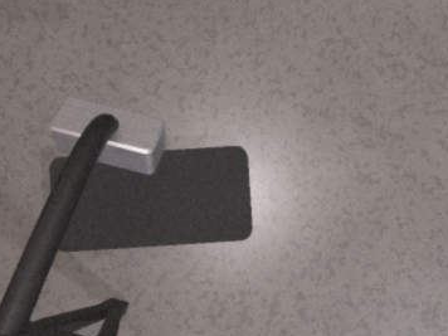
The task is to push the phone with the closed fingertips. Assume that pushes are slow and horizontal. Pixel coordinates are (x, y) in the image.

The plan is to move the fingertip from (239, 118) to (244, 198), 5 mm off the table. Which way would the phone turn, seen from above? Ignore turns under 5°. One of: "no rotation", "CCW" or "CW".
CW
